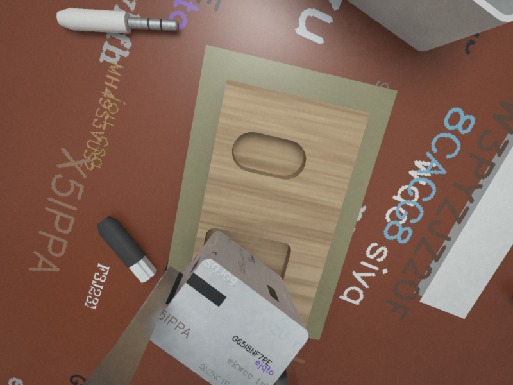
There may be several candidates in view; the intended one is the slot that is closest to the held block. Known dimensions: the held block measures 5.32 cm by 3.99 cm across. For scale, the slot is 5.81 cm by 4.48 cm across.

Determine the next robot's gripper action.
Tilt the held block's rear end 2° left and 12° away from the camera, pivoting on its leading end. Turn it 26° counterclockwise, as seen from its rear end. Move the held block 6.7 mm right. Then push it straight in.
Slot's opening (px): (243, 265)
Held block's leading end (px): (231, 279)
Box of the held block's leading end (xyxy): [177, 228, 284, 330]
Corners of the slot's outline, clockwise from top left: (207, 226), (293, 244), (277, 302), (195, 286)
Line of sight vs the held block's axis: 17°
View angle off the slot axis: 27°
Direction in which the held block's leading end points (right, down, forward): [-0.06, -0.03, 1.00]
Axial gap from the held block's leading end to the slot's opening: 20.6 mm
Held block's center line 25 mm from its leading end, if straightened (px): (228, 302)
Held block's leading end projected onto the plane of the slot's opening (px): (233, 264)
